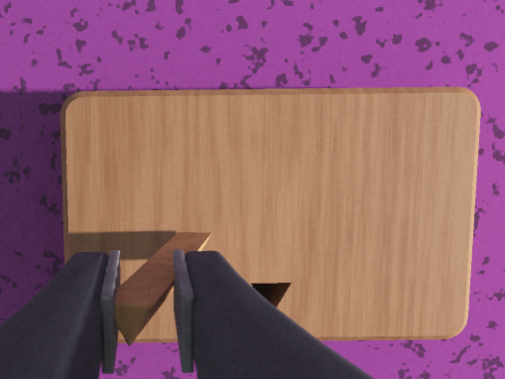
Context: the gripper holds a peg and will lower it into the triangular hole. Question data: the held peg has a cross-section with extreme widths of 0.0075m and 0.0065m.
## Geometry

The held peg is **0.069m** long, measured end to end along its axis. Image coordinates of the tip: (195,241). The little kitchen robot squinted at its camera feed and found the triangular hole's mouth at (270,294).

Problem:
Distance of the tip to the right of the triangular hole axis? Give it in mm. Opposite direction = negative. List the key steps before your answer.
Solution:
Tip at (195,241), triangular hole at (270,294)
Gap along the axis ≈ 3.3 mm
Pushed straight in, it lands at (194,239)
Its miss has a component of 77.1 px to the left
Scale that way ≈ 4.41 px/mm
Offset = 77.1 / 4.41 = 17.5 mm
Answer: -17.5
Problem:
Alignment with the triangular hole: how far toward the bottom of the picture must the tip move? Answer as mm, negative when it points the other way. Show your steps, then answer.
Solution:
Tip at (195,241), triangular hole at (270,294)
Gap along the axis ≈ 3.3 mm
Pushed straight in, it lands at (194,239)
Its miss has a component of 55.2 px toward the top of the picture
Scale that way ≈ 4.34 px/mm
Offset = 55.2 / 4.34 = 12.7 mm
Answer: 12.7
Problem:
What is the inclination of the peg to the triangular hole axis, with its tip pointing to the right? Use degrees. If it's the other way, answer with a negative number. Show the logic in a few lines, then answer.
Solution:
Tip at (195,241)
50 mm back along its center line: (153,289)
If it were straight, that would be at (214,289)
The difference has a component of 60.3 px to the left
At about 6.16 px/mm, that's 60.3 / 6.16 = 9.8 mm
Its back end leans asin(9.8 / 50) = 11° that way, so its tip points to the right
Answer: 11
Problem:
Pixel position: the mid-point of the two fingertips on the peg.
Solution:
(146,279)
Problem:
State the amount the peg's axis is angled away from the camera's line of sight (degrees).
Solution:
12°
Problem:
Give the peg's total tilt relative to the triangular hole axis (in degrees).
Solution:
11°
